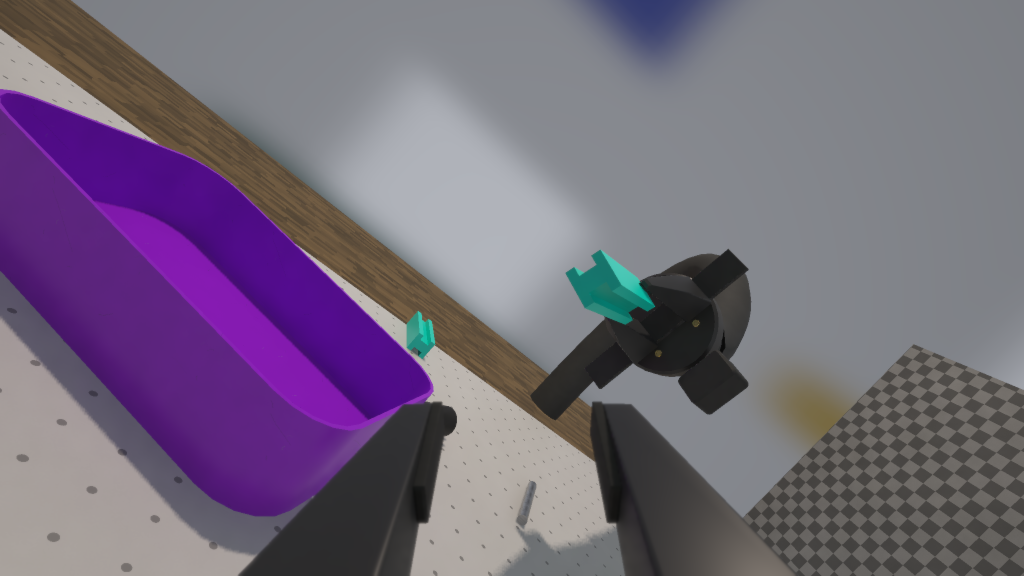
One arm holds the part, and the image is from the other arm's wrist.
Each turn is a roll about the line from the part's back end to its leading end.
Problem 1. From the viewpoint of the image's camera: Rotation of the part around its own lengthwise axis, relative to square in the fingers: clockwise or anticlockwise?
Clockwise

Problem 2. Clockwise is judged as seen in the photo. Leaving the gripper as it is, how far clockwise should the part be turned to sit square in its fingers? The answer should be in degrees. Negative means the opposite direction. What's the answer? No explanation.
-9

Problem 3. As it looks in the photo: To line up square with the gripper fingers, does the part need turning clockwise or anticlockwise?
Anticlockwise
